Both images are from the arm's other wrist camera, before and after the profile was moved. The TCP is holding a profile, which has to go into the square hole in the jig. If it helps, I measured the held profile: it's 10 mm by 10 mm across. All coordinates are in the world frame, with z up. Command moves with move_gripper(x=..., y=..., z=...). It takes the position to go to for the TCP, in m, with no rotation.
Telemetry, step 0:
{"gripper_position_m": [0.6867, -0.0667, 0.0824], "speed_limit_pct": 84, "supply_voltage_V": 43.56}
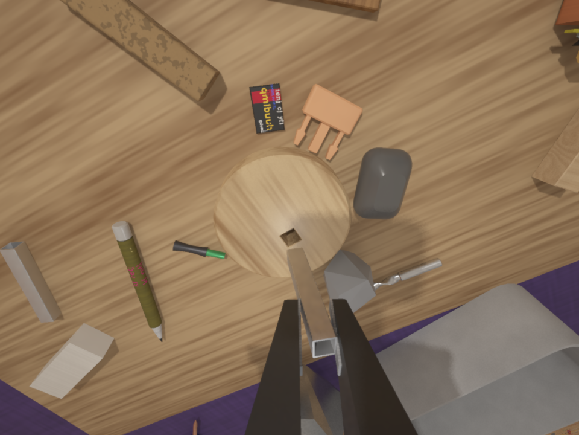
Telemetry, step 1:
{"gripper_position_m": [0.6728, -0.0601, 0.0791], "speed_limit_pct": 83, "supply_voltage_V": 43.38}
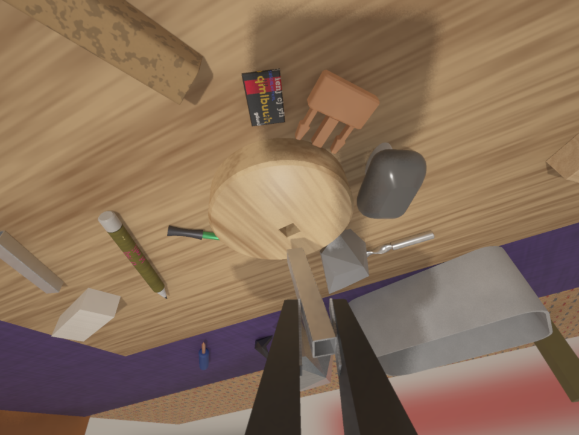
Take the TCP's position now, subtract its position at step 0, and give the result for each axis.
[-0.0139, 0.0066, -0.0033]
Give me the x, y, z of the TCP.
[0.6728, -0.0601, 0.0791]
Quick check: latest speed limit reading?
83%
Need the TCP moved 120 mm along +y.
move_gripper(x=0.6728, y=0.0599, z=0.0791)
